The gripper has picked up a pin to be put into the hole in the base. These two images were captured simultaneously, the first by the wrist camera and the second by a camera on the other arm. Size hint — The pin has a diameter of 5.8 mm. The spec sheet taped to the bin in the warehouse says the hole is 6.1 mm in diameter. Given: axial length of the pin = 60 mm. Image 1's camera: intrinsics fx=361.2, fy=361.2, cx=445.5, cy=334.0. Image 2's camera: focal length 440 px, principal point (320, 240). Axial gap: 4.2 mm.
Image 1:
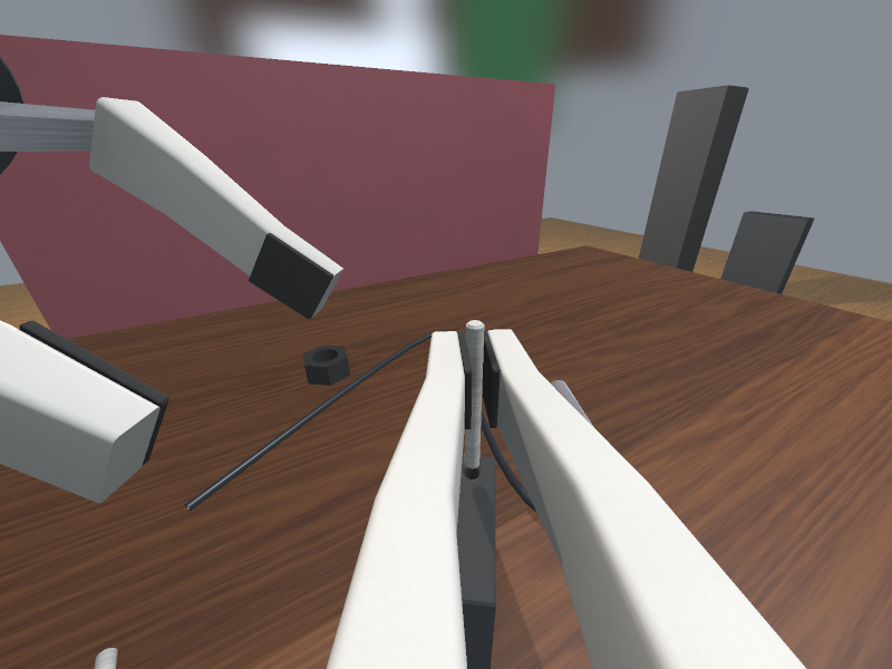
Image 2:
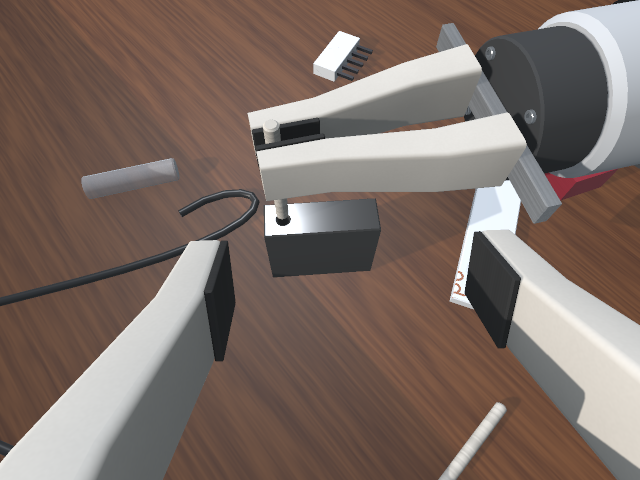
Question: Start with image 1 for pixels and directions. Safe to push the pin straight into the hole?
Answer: Yes. It's lined up and straight, so slide it straight in.
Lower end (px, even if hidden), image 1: (472, 464)
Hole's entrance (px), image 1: (471, 472)
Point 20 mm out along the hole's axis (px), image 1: (472, 433)
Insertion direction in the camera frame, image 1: [0.01, 0.89, 0.45]
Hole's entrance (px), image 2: (283, 219)
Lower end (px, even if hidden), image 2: (282, 214)
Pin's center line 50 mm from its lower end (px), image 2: (273, 144)
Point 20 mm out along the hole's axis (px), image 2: (280, 195)
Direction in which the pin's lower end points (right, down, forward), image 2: [-0.01, 0.47, 0.88]
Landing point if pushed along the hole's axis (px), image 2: (283, 219)
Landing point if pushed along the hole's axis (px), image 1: (471, 472)
